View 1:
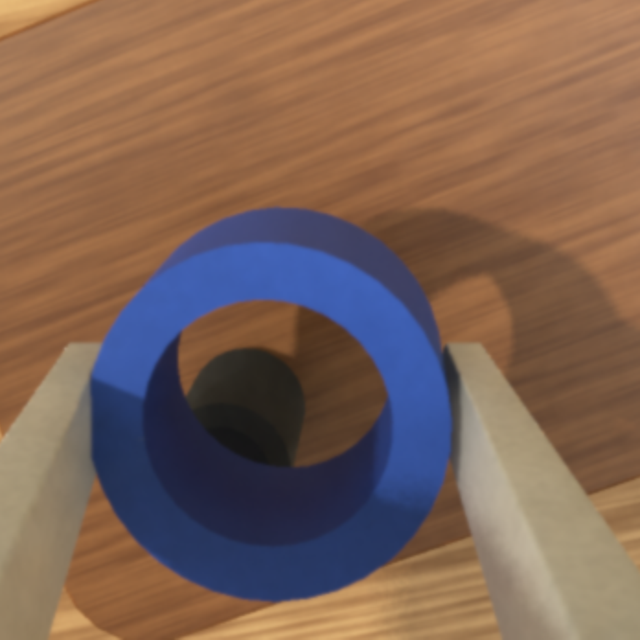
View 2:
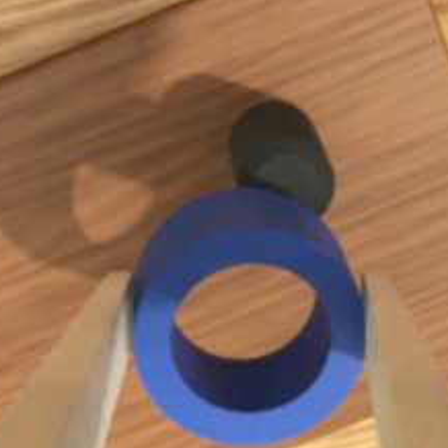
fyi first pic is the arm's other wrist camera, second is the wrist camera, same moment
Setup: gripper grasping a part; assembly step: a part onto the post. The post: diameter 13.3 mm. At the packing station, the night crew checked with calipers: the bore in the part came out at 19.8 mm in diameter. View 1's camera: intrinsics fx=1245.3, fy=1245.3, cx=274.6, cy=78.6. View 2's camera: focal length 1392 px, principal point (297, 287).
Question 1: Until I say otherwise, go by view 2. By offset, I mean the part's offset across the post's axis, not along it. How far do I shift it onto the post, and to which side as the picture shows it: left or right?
9 mm to the right
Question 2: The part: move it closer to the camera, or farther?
Closer
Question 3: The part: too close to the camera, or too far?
Too far
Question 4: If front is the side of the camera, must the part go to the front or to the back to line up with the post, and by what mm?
To the front, 11 mm.
